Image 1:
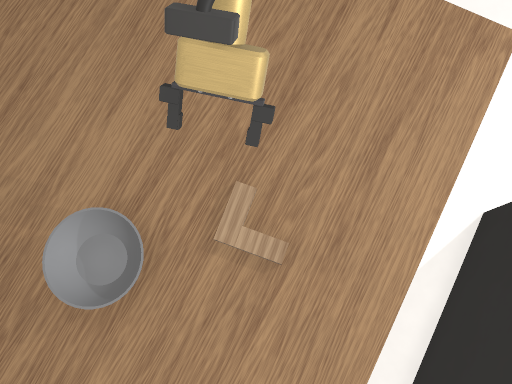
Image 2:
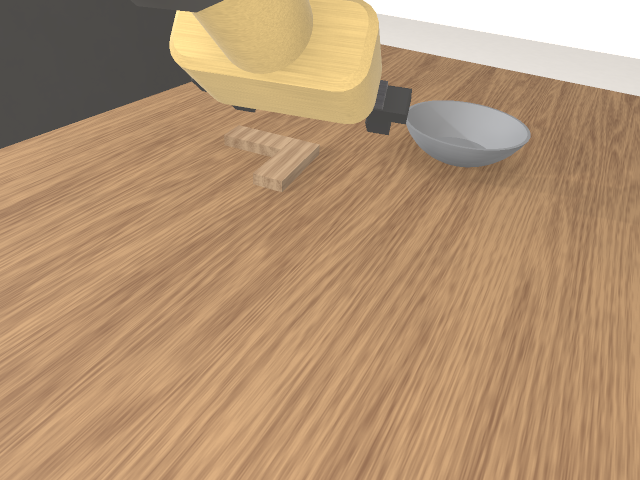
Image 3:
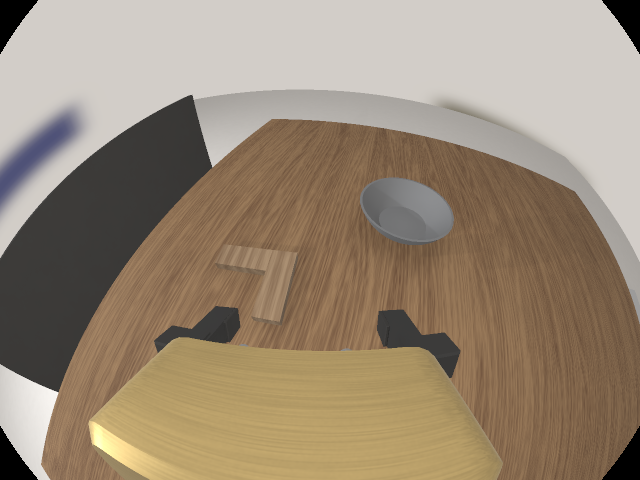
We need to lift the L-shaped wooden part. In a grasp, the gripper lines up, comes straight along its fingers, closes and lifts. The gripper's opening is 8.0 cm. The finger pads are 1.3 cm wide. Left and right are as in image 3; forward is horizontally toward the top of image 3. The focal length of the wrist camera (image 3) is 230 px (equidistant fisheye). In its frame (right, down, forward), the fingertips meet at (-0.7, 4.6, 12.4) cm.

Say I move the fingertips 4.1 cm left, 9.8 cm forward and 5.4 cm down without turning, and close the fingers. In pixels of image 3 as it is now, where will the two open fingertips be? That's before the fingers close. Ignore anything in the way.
(237, 248) and (312, 249)

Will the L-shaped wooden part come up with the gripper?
No.
